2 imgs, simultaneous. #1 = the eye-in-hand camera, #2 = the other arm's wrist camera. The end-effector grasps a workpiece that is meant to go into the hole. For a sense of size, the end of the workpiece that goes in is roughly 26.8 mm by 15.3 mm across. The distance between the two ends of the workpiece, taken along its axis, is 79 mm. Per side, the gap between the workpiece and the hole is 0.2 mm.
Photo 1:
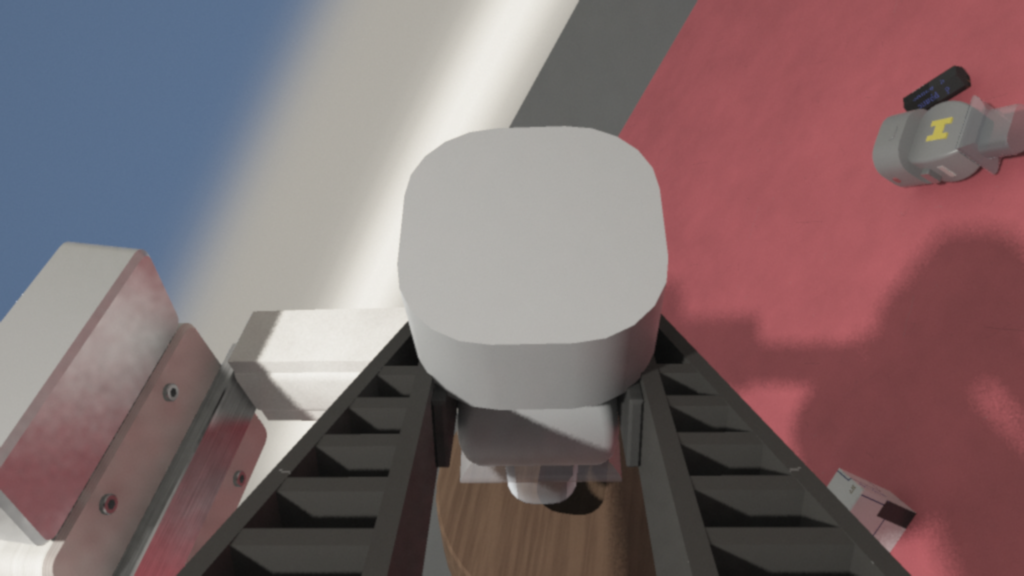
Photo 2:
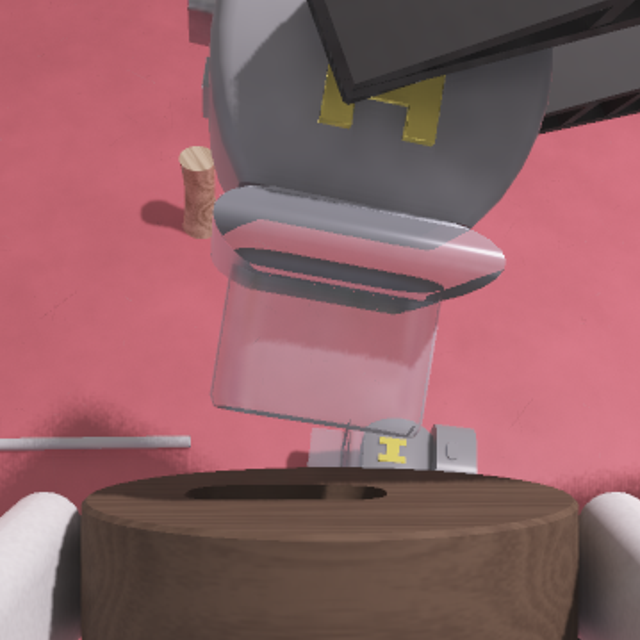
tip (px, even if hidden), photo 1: (541,448)
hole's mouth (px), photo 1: (574,462)
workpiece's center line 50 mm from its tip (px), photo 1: (536,330)
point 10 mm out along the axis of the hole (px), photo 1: (575,438)
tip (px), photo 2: (313,421)
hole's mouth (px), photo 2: (286,492)
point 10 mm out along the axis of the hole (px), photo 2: (286,418)
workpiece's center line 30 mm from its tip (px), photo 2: (350,188)
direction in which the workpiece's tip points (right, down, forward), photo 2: [-0.16, 0.99, 0.00]
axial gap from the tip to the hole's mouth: 10 mm
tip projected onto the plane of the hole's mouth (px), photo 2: (313,499)
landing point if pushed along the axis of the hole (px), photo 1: (541,472)
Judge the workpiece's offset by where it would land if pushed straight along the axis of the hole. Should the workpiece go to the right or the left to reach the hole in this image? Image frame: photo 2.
The left
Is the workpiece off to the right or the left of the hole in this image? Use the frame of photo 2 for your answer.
The right
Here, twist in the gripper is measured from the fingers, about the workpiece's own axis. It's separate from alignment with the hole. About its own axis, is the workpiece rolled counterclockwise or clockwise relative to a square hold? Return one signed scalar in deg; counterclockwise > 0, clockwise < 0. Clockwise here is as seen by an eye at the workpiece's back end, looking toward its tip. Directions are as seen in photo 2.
0
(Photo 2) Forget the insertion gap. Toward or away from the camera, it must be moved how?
Away from the camera
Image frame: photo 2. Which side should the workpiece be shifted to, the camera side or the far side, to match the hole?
The far side, 7 mm.
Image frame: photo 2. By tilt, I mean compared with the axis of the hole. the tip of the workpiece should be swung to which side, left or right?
right
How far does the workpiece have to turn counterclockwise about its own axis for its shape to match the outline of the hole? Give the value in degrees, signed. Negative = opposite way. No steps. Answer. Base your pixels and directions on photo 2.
-9
